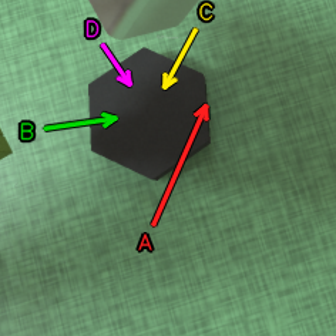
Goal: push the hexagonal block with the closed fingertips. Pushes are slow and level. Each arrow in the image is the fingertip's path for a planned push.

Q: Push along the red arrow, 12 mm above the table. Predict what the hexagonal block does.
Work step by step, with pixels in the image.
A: The push goes from [153, 224] to [205, 106].
In the image, it goes mostly up.
The center of mass is at [150, 114].
The push's line passes right of the center of mass.
Pushing up, right of the center of mass, turns it counterclockwise.
Answer: It slides, and turns counterclockwise by about 45° (seen from above).
